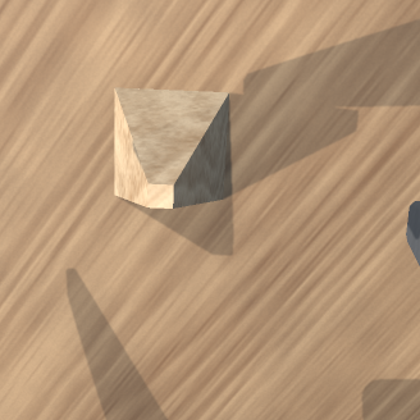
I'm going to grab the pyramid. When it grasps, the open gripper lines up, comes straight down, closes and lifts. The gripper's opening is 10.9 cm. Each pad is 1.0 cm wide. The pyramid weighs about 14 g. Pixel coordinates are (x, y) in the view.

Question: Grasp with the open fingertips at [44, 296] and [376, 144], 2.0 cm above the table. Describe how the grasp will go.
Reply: The fingers miss it, and close on air.
